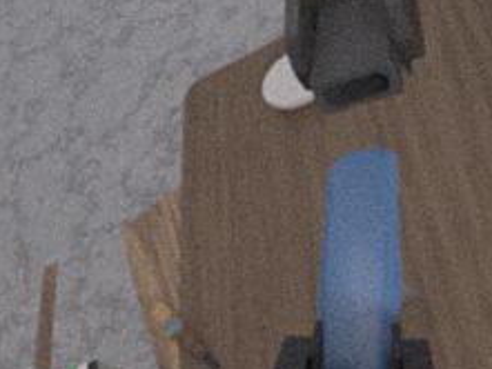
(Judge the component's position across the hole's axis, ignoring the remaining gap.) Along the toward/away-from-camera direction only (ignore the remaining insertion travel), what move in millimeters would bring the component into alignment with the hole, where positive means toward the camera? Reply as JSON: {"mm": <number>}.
{"mm": 4.4}
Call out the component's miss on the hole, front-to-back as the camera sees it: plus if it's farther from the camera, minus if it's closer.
+4.4 mm
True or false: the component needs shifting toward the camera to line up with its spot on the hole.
True
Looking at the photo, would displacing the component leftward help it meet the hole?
Yes
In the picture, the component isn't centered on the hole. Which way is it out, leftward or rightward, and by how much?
Rightward, 2.1 mm
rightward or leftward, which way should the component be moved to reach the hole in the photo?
leftward
